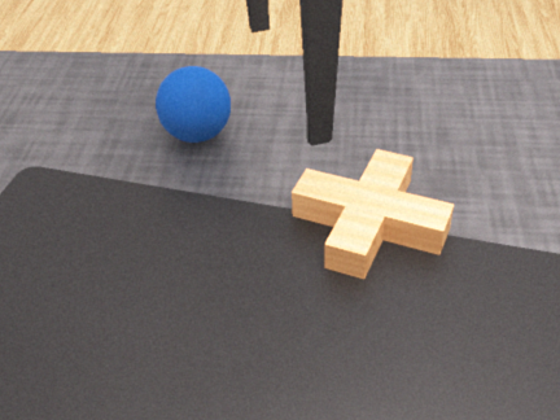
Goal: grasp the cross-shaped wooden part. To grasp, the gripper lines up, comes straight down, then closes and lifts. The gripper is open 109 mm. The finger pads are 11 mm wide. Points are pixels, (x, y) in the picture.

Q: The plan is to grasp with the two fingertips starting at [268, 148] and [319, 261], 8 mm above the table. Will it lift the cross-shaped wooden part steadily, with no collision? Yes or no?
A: No
